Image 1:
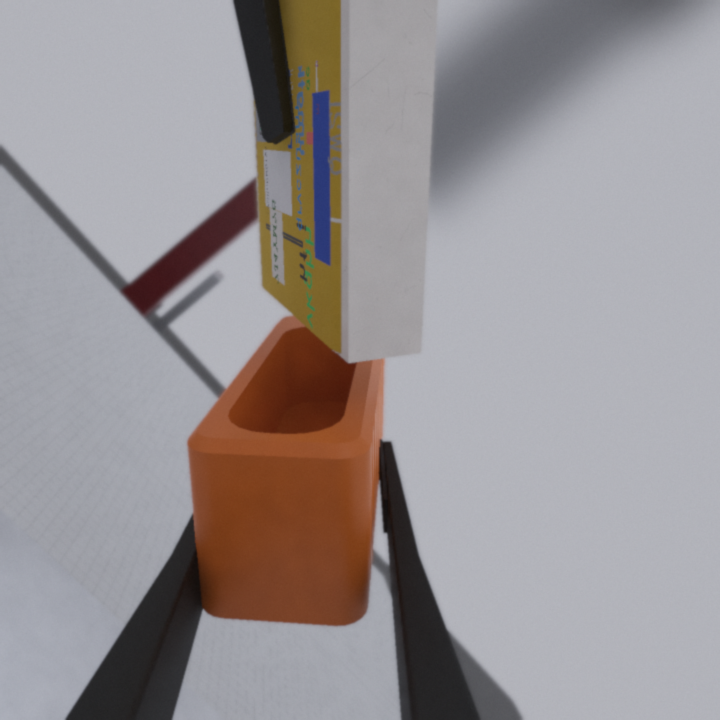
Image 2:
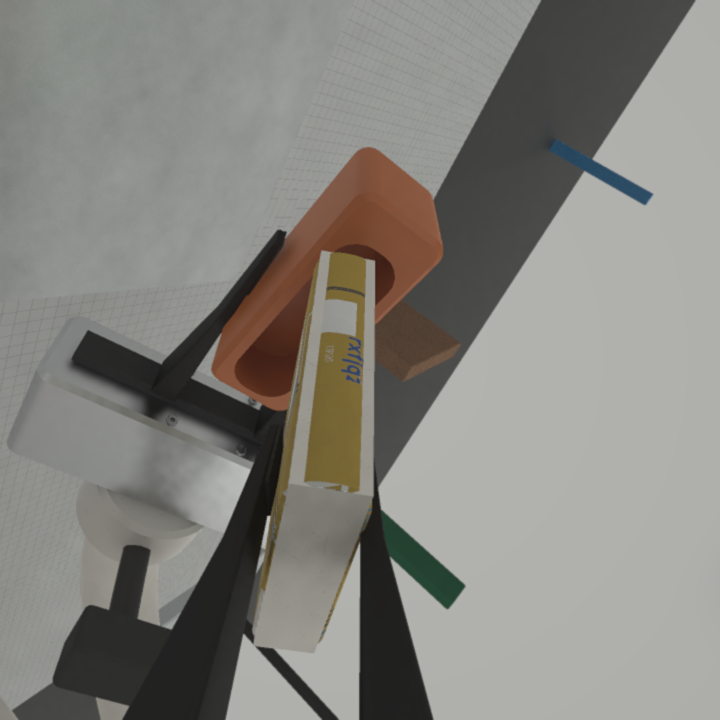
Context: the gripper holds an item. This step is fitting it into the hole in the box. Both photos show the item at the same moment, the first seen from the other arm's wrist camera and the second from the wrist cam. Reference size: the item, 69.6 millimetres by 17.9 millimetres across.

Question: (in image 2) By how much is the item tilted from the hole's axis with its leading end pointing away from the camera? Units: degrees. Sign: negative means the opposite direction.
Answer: -1.4

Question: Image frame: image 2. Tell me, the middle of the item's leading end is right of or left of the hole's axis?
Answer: Right

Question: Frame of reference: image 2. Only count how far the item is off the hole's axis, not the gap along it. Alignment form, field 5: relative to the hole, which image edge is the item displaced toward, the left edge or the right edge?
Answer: Right edge

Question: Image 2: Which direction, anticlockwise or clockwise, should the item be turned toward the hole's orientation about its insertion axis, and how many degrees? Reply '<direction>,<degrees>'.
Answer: clockwise,26.9

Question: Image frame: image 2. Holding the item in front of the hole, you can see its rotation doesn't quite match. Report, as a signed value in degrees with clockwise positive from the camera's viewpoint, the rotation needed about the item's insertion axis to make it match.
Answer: +26.9 degrees

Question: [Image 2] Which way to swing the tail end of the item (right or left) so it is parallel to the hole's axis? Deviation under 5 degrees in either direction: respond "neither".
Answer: neither

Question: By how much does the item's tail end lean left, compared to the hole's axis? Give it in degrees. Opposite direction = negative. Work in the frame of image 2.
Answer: 0.8

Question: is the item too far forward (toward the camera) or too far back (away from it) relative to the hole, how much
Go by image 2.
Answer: too far forward, 3.5 mm

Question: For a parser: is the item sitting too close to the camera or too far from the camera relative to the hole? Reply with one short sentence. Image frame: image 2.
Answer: It is too close to the camera.

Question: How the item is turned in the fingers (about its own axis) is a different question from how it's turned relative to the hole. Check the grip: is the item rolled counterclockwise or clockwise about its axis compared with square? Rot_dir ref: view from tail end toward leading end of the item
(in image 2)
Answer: Clockwise
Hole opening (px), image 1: (307, 366)
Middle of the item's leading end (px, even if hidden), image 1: (326, 312)
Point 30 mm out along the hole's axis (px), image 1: (305, 242)
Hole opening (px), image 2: (309, 328)
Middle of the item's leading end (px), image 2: (327, 343)
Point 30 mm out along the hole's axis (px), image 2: (302, 386)
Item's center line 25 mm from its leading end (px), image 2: (322, 397)
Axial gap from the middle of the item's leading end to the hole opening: 12.0 mm
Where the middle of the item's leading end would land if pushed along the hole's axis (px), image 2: (329, 321)
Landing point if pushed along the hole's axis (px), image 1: (326, 359)
